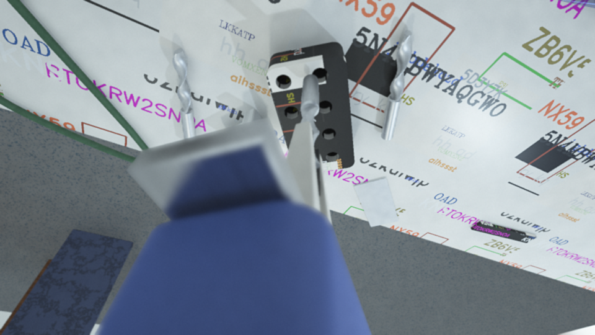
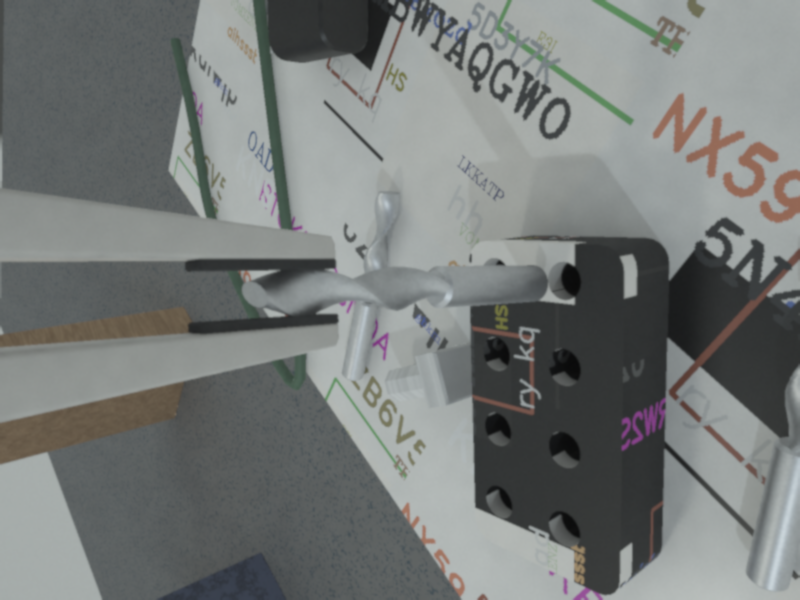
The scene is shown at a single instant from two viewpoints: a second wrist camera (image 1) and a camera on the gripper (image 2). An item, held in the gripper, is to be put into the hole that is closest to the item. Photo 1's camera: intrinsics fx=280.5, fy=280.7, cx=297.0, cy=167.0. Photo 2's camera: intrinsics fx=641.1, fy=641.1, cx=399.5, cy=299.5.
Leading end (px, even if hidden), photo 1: (310, 81)
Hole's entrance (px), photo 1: (319, 75)
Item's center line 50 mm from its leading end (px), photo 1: (309, 117)
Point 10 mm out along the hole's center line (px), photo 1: (320, 82)
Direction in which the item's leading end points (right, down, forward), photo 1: [0.05, -0.63, 0.77]
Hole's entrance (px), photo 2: (564, 281)
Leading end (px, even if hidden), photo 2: (535, 283)
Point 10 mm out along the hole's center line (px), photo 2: (543, 285)
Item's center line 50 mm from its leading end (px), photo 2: (409, 288)
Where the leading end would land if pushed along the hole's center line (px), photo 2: (545, 281)
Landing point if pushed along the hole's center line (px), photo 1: (310, 77)

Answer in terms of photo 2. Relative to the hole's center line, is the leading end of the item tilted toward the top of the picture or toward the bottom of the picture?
Down

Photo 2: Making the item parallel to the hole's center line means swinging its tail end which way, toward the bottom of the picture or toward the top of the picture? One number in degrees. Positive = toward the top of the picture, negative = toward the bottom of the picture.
-6

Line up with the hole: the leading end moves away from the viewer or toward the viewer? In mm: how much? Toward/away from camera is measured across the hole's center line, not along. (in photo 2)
Toward, 6.6 mm

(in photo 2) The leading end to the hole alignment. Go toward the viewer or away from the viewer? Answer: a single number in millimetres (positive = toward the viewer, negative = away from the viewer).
6.6
